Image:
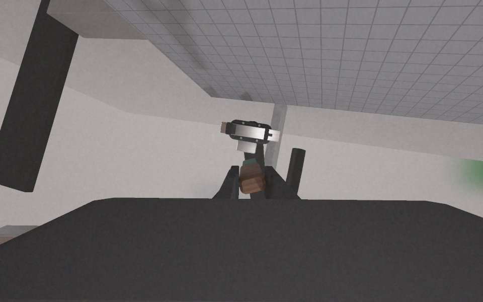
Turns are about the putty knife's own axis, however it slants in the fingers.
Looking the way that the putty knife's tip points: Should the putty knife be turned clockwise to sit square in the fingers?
Yes
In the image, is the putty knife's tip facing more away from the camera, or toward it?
Away
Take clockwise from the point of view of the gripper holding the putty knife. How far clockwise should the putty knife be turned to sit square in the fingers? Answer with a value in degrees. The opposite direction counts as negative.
15.2
